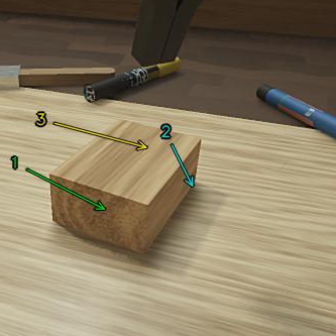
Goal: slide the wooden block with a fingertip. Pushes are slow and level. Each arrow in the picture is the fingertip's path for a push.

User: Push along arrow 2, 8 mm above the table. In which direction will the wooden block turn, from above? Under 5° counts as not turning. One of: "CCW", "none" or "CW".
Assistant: CW
